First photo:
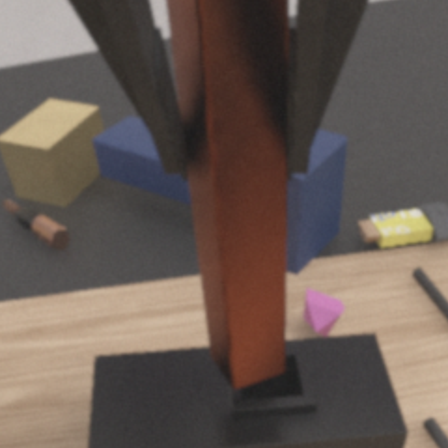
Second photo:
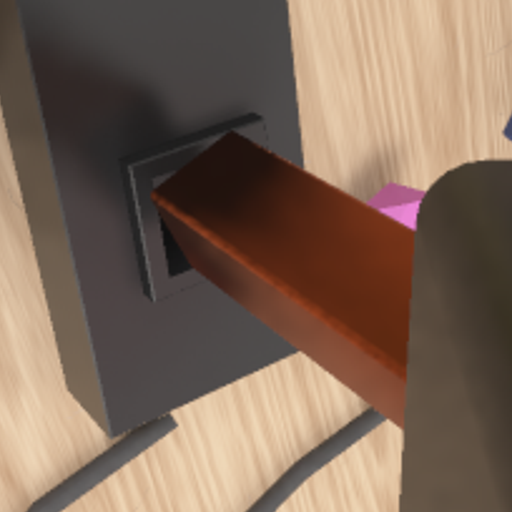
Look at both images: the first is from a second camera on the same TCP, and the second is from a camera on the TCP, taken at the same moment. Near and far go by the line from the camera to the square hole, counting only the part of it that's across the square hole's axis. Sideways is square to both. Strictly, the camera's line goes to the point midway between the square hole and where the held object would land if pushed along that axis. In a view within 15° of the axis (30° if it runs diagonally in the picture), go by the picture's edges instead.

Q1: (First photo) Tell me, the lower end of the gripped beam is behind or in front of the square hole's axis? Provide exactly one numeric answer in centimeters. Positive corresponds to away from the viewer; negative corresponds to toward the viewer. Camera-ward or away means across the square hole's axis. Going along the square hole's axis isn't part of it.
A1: -0.49
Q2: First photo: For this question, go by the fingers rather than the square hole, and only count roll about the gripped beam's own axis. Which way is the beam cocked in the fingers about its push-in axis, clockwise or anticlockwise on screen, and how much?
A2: anticlockwise, 27°
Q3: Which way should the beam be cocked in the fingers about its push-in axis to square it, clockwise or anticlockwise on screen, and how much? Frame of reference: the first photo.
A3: clockwise, 27°
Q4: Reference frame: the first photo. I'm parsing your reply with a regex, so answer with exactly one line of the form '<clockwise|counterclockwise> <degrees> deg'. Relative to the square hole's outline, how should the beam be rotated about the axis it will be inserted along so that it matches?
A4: clockwise 20 deg
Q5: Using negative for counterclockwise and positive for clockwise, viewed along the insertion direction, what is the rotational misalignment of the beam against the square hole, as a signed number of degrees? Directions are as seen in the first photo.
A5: -20°
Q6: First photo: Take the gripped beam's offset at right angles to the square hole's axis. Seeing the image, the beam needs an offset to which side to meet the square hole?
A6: The right
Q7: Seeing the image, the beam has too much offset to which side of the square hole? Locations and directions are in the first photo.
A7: The left
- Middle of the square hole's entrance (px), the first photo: (269,377)
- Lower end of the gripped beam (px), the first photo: (247,362)
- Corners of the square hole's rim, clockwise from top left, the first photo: (237,359), (295,354), (304,395), (242,401)
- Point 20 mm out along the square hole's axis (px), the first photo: (268,330)
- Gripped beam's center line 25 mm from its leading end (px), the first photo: (243,296)
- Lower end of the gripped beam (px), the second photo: (214,201)
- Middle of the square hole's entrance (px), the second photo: (209,211)
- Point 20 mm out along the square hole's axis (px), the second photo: (264,248)
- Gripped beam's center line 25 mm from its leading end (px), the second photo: (289,250)
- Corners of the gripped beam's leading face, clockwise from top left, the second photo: (147,194), (233,127), (275,207), (195,272)
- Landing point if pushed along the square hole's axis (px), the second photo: (185,182)
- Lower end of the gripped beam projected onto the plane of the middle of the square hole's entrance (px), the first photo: (249,387)
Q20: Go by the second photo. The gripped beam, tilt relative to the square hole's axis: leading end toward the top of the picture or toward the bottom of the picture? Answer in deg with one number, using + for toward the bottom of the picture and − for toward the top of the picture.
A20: 0
